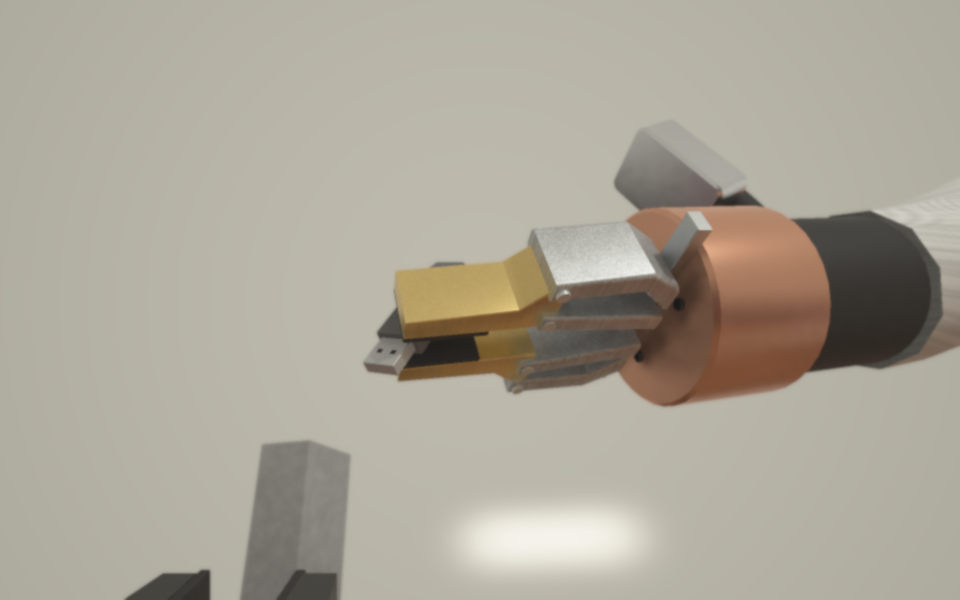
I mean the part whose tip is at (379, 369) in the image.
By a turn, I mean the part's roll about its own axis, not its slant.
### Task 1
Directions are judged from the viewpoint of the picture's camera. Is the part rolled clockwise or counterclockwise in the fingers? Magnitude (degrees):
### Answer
counterclockwise, 30°

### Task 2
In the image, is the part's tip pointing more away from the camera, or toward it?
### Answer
toward

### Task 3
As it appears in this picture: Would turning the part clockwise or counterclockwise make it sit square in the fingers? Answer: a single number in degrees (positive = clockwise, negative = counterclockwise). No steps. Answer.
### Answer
+30
